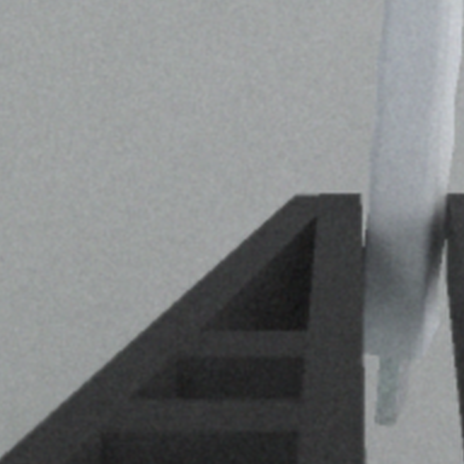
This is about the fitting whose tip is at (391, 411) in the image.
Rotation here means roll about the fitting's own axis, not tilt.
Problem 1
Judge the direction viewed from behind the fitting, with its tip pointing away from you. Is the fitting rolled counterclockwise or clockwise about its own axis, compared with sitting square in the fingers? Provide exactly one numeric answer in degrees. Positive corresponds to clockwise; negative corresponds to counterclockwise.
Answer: 13
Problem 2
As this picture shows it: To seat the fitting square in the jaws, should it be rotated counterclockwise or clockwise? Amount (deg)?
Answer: Counterclockwise, 13°
